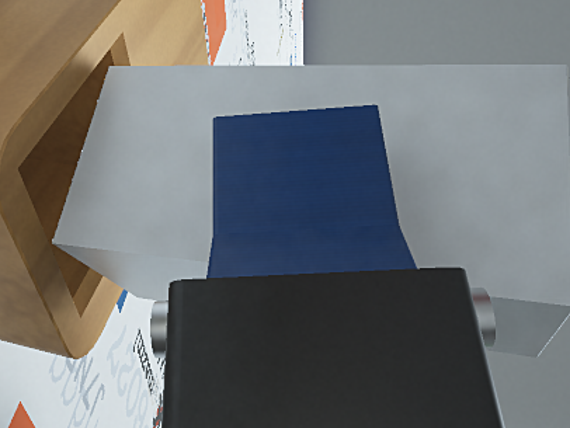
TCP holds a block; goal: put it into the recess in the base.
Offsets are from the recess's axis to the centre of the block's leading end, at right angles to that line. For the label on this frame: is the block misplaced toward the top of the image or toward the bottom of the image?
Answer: Bottom
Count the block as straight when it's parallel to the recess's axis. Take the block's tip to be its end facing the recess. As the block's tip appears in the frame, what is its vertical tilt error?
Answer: Tip tilted down
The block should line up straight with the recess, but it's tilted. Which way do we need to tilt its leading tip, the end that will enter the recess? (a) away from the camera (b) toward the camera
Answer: b
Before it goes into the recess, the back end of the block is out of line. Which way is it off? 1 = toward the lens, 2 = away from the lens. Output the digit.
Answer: 1
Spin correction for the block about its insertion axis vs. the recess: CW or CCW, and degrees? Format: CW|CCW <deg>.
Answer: CW 22
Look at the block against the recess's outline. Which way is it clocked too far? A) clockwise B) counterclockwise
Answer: B
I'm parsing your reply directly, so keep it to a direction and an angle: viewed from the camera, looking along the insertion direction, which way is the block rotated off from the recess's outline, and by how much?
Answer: counterclockwise 22°
